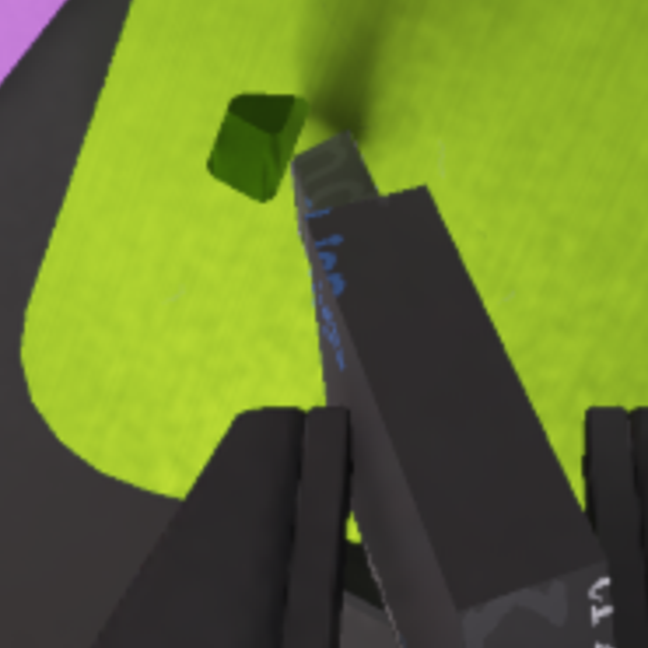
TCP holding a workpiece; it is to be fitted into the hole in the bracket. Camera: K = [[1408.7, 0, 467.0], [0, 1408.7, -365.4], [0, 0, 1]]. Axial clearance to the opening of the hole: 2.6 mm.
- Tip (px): [325, 189]
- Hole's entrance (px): [255, 143]
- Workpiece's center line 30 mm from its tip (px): [456, 509]
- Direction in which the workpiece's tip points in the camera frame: [-0.30, -0.13, 0.94]
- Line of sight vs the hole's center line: 36°
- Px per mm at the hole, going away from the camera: 12.5
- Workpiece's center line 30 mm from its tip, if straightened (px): [295, 609]
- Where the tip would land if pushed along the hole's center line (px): [327, 164]

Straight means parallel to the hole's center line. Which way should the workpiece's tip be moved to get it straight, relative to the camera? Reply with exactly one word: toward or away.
toward

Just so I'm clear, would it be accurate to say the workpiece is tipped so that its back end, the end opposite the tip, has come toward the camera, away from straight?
Yes

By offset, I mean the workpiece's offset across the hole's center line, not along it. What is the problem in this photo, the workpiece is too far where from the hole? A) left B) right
B

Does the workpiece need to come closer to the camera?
Yes.

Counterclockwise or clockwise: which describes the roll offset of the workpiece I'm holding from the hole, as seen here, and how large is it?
Counterclockwise, 24°.

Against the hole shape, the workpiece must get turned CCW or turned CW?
CW
